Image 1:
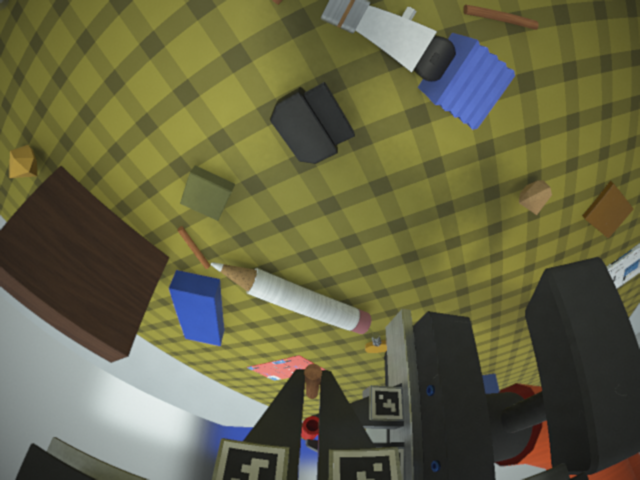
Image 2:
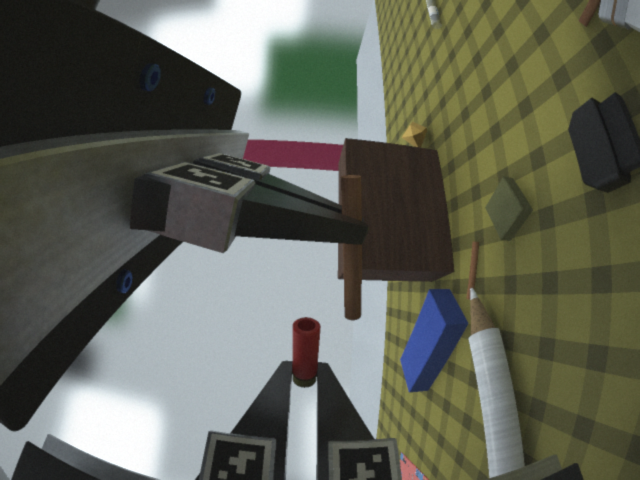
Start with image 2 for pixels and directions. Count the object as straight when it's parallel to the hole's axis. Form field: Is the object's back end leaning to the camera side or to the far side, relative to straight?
The back end leans 3° to the far side.
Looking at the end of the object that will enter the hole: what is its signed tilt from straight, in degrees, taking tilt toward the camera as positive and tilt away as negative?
3°
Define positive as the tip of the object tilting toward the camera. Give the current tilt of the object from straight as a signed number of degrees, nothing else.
3
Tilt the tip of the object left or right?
Left
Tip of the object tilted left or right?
Right
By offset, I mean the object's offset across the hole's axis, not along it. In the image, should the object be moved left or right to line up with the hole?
Left
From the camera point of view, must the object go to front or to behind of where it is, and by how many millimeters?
To front, 2.5 mm
